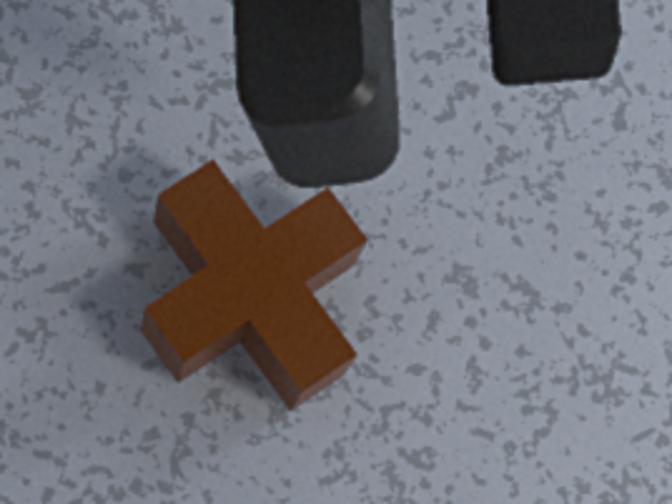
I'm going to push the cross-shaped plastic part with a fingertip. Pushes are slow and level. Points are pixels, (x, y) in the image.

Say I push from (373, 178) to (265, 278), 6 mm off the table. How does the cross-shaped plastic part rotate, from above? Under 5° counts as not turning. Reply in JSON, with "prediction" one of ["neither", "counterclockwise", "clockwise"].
{"prediction": "neither"}
